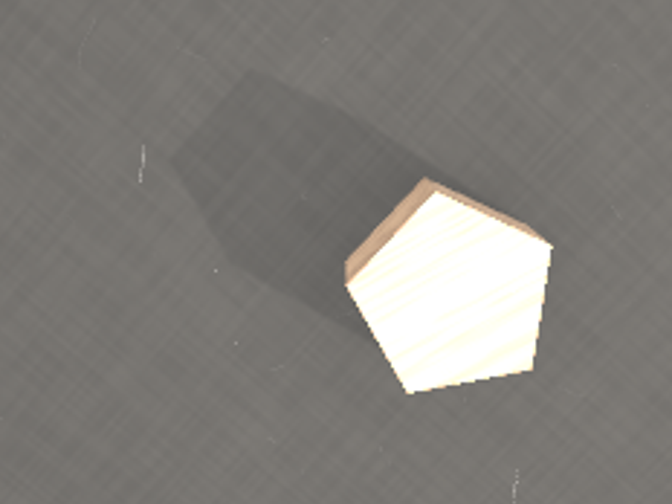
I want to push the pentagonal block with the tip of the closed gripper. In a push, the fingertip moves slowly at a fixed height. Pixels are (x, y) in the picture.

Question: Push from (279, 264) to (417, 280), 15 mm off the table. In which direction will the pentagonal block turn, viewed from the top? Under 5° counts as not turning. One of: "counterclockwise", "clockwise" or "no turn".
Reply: no turn
